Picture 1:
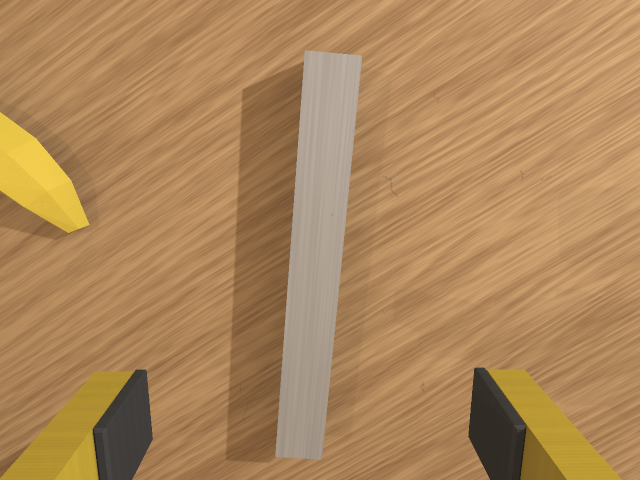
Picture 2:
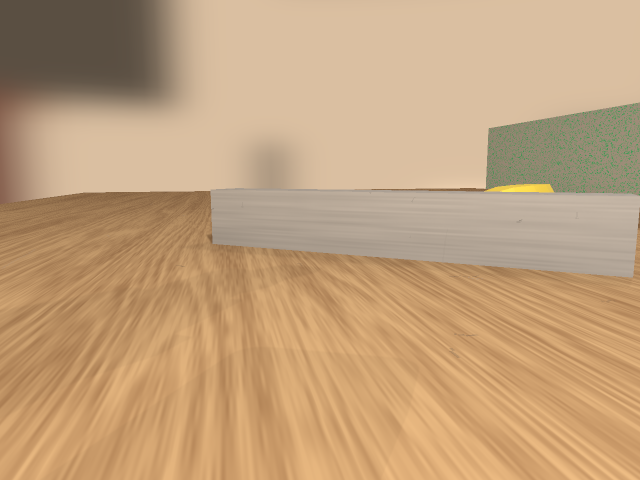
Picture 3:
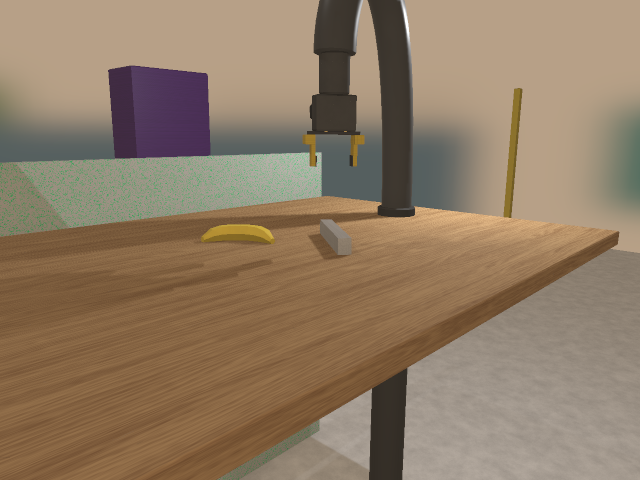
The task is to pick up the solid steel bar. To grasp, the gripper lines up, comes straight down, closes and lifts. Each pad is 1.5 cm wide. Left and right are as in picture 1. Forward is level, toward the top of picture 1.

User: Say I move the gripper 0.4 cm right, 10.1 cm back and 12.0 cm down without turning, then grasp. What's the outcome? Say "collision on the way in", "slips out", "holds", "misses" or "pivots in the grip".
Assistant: pivots in the grip

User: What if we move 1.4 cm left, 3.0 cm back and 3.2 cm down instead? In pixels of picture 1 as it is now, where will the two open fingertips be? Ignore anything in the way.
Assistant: [149, 434] and [375, 432]

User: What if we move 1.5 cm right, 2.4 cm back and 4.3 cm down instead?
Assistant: [256, 391] and [467, 390]
